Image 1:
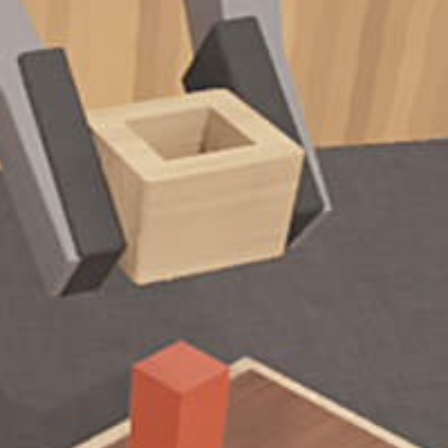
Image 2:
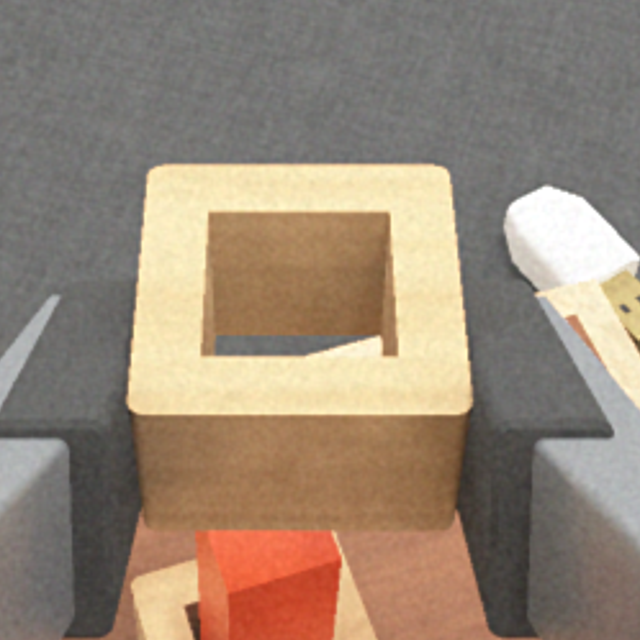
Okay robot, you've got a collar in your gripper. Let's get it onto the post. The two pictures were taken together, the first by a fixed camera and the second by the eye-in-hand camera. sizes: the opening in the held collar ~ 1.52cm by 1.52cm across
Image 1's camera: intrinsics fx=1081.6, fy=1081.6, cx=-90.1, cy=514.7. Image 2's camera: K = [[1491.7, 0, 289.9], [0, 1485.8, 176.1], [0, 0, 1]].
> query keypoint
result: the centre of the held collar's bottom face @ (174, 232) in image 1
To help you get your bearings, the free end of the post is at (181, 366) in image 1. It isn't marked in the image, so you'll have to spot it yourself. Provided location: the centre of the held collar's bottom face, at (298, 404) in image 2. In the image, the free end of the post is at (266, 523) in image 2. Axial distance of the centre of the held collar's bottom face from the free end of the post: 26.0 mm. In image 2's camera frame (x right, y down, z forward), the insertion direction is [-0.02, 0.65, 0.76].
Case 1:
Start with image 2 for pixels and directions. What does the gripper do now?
Swing the collar's top 2.9 deg toward the camera, pivoting on its lower end. Roll it 18.9 deg counterclockwise, as seen from its top. Move the collar 3 mm left and 2 mm away from the camera. Then push it straight on.
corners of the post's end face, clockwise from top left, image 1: (133, 365), (181, 341), (230, 368), (181, 394)
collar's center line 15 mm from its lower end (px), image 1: (186, 145)
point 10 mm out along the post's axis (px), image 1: (186, 318)
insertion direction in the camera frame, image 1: [0.09, 0.75, 0.66]
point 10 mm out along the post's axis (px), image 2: (268, 475)
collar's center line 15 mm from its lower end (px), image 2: (299, 297)
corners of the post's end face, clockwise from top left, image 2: (193, 490), (303, 458), (342, 558), (227, 593)
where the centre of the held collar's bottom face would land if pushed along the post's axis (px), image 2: (291, 540)
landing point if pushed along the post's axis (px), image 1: (164, 364)
